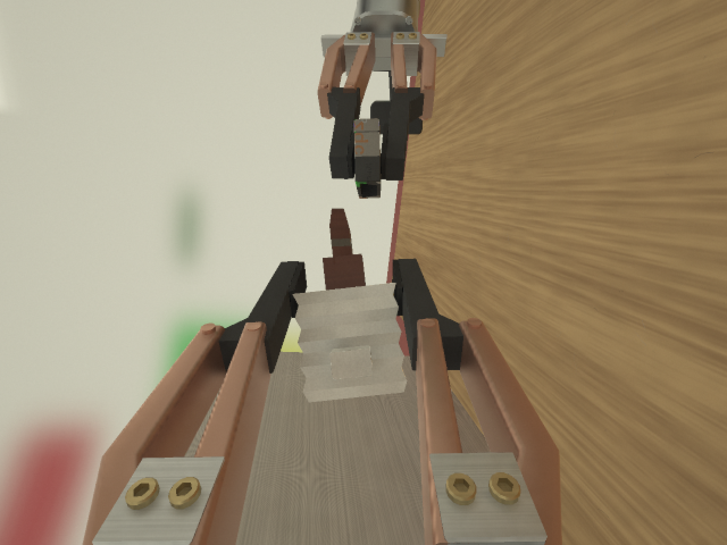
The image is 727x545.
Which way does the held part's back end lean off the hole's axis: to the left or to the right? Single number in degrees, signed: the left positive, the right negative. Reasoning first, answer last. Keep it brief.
Tip at (339, 212)
50 mm back along its center line: (350, 319)
If it were straight, that would be at (341, 319)
The difference has a component of 9.6 px to the right
At about 2.17 px/mm, that's 9.6 / 2.17 = 4.4 mm
Its back end leans asin(4.4 / 50) = 5° that way, so its tip points to the left
Answer: -5

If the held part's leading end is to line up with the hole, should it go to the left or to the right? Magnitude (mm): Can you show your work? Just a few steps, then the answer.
Tip at (339, 212), hole at (369, 190)
Gap along the axis ≈ 12.8 mm
Pushed straight in, it lands at (338, 184)
Its miss has a component of 30.2 px to the left
Scale that way ≈ 2.07 px/mm
Offset = 30.2 / 2.07 = 14.6 mm
Answer: Right, 14.6 mm
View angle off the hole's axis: 76°
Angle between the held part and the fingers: 63°
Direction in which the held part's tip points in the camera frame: [-0.11, -0.99, 0.03]
